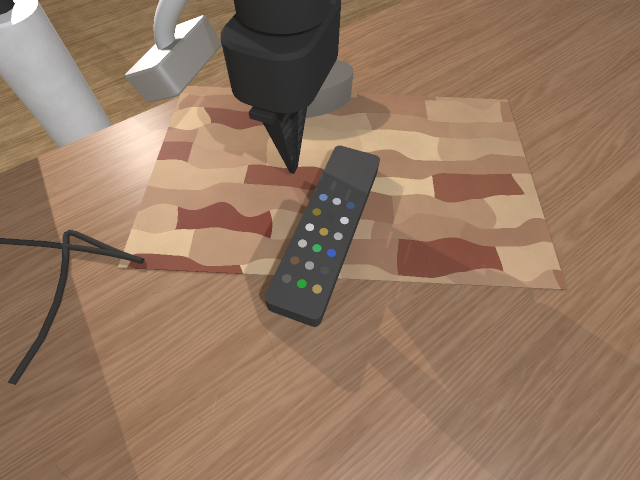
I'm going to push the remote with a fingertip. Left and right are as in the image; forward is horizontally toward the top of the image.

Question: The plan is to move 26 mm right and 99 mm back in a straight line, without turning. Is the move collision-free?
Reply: No.
